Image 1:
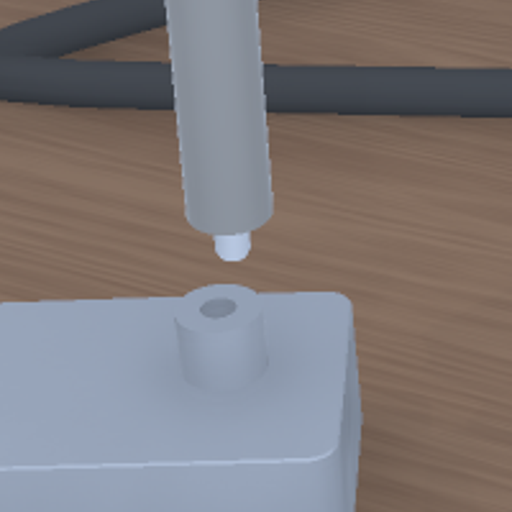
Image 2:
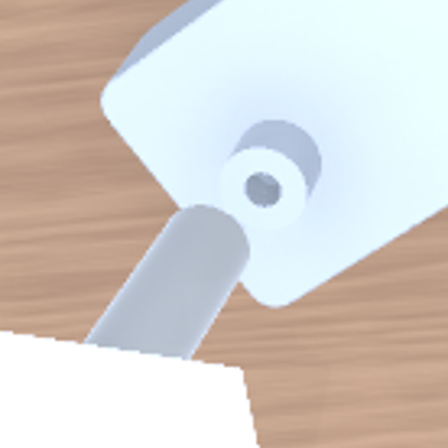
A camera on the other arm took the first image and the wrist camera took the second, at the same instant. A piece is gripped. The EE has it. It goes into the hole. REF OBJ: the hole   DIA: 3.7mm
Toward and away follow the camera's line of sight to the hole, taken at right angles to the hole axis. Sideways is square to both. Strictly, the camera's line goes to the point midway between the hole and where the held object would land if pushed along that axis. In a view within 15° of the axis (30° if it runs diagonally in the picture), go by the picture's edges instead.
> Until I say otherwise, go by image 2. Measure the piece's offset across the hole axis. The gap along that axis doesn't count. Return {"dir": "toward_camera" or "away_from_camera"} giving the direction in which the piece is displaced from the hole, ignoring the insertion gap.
{"dir": "away_from_camera"}
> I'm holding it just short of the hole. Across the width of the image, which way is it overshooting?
To the left.
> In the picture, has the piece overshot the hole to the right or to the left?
It has overshot to the left.
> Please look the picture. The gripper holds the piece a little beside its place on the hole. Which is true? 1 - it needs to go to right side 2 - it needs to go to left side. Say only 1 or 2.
1
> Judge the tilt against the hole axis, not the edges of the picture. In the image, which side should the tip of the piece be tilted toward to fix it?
Left
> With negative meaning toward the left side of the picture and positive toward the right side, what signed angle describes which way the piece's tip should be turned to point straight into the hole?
-2°
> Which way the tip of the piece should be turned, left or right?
It should be turned to the left.
